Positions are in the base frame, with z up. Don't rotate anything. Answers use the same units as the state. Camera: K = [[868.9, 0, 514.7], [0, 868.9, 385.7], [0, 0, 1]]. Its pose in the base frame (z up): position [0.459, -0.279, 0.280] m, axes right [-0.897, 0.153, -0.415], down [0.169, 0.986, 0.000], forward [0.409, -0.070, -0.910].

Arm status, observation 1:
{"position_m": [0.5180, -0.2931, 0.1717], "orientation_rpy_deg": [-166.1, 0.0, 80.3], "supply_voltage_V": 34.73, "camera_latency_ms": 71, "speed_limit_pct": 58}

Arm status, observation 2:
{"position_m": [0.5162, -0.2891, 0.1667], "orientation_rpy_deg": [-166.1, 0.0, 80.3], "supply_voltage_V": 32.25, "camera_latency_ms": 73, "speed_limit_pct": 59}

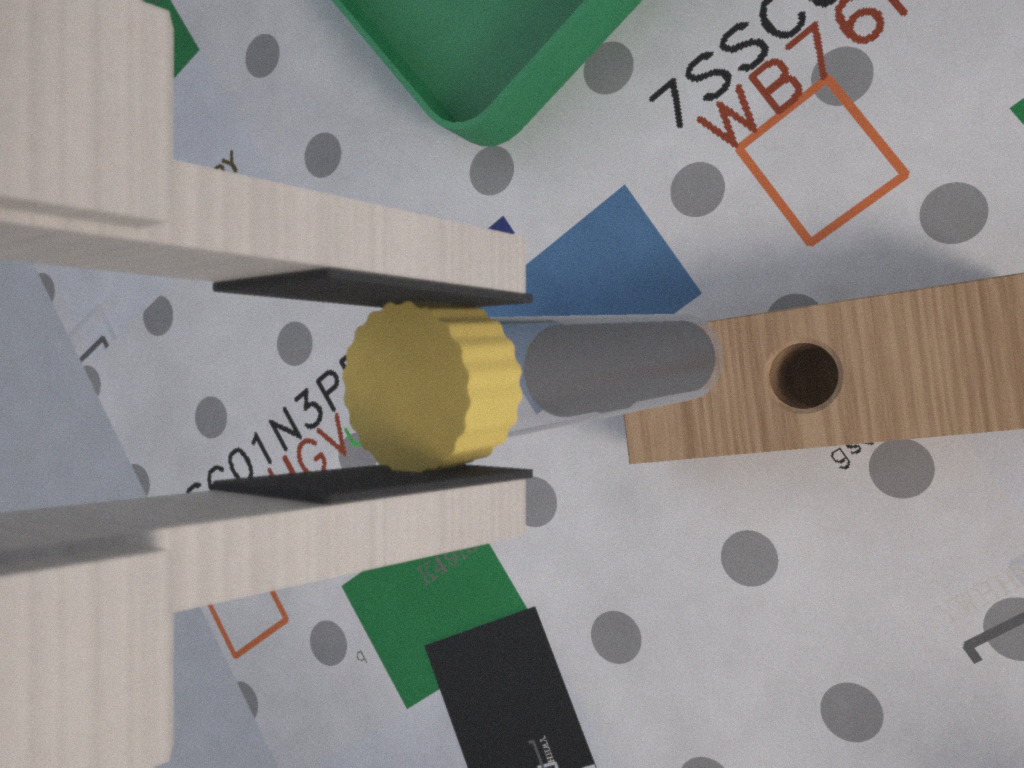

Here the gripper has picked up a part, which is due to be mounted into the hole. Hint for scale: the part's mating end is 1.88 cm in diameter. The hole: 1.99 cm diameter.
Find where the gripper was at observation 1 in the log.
[0.5180, -0.2931, 0.1717]
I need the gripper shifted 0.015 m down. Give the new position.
[0.5162, -0.2891, 0.1517]
